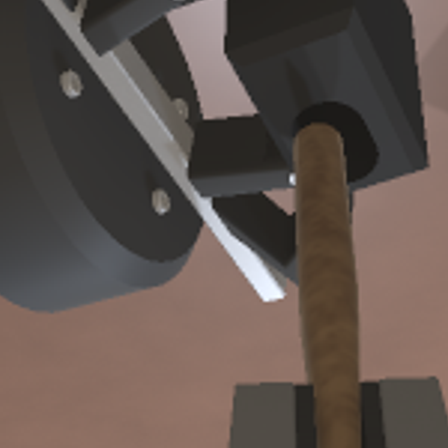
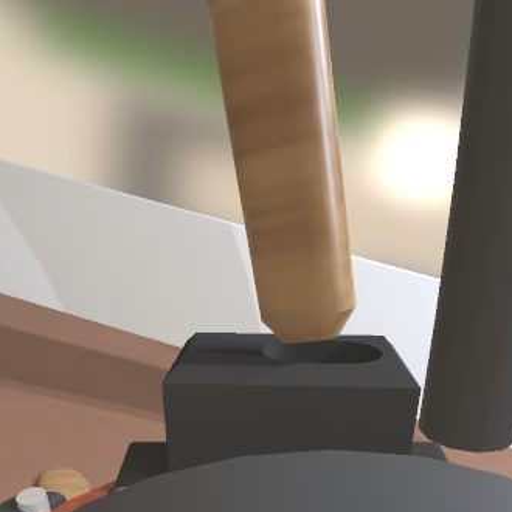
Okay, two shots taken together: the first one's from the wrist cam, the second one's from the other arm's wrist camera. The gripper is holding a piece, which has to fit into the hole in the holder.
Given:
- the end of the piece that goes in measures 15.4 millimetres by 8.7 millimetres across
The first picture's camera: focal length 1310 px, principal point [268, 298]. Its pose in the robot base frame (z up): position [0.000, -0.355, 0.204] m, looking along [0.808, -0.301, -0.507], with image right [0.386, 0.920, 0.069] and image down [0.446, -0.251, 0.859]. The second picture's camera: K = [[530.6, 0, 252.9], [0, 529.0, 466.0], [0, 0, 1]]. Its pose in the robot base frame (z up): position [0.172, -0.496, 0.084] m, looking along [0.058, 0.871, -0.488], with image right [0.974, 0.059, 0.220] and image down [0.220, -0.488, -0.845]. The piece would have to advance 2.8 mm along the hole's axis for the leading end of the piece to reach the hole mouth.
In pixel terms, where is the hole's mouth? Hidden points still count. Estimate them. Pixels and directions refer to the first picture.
[335, 144]
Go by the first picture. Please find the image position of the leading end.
[317, 151]
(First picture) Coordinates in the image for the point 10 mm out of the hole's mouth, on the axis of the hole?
[337, 181]
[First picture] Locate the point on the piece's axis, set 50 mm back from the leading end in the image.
[329, 315]
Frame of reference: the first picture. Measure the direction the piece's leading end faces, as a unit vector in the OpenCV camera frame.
[-0.01, -0.58, 0.81]
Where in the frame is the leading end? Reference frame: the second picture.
[310, 338]
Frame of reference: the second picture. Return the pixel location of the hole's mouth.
[321, 351]
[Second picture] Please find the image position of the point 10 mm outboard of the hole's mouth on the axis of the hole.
[325, 289]
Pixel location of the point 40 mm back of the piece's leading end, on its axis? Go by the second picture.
[268, 35]
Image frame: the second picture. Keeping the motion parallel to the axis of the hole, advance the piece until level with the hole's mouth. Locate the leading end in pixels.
[309, 355]
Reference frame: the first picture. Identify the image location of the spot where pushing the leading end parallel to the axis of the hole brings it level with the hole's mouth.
[316, 140]
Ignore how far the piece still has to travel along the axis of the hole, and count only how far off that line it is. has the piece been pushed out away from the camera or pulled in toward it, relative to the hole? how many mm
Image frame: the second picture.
pulled in toward the camera, 2.9 mm
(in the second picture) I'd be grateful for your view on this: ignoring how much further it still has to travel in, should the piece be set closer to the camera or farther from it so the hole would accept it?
farther
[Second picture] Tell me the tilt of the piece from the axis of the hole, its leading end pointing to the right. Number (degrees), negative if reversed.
11
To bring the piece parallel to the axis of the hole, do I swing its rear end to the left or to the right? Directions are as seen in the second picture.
right
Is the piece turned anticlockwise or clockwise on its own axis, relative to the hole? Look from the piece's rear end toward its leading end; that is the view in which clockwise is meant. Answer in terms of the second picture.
clockwise
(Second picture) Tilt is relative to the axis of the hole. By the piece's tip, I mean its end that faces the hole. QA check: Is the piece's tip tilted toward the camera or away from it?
The tip is tilted 5° toward the camera.
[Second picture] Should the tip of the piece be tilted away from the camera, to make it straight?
Yes
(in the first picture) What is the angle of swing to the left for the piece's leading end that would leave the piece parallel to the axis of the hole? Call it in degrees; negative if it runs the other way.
-1
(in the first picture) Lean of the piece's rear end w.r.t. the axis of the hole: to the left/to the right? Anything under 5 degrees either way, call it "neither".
neither
